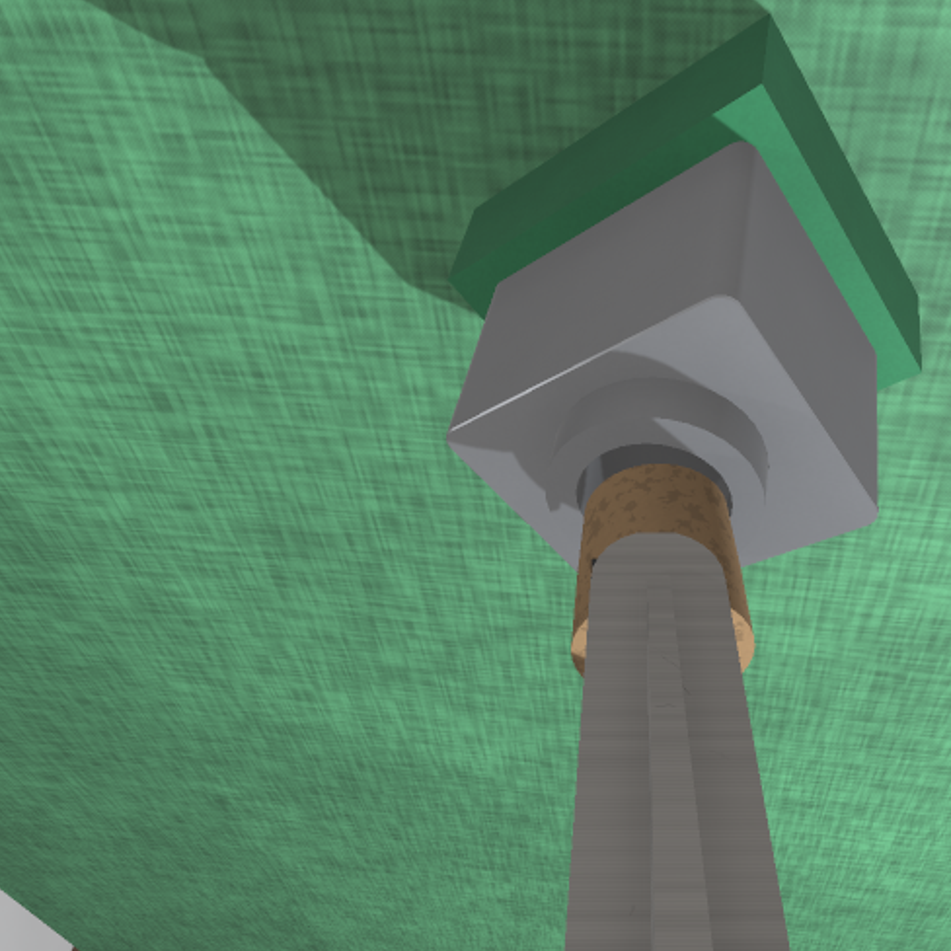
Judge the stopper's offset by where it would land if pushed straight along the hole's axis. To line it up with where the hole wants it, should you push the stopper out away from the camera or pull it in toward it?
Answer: Push out
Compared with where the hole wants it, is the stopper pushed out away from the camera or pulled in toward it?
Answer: Pulled in
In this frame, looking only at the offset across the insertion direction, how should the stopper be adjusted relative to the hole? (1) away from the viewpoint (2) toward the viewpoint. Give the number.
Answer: 1
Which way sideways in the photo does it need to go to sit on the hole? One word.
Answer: left
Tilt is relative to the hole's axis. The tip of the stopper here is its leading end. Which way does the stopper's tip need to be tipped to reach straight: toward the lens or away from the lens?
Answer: Toward the lens, by 2°.
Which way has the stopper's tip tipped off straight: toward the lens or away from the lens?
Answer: Away from the lens, by 2°.
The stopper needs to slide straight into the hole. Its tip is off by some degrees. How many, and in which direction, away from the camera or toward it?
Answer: 2 degrees, away from the camera.
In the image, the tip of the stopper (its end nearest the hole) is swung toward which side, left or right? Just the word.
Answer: left
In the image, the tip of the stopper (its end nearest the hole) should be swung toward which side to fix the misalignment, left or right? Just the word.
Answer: right
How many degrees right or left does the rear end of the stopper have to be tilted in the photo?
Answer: 9° left.
